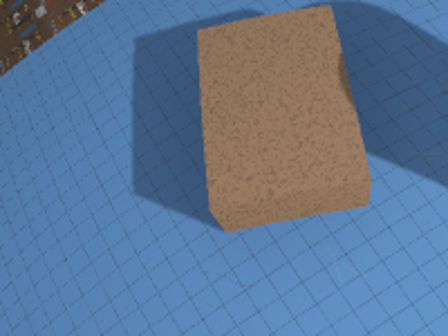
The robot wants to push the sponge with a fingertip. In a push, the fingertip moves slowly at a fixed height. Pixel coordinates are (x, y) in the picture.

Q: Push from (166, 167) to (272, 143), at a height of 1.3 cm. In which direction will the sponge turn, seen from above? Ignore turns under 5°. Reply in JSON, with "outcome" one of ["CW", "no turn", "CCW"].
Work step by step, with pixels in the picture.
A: In the picture, it goes mostly right.
The center of mass is at (278, 110).
The push's line passes below the center of mass.
Pushing right, below the center of mass, turns it counterclockwise.
Answer: {"outcome": "CCW"}
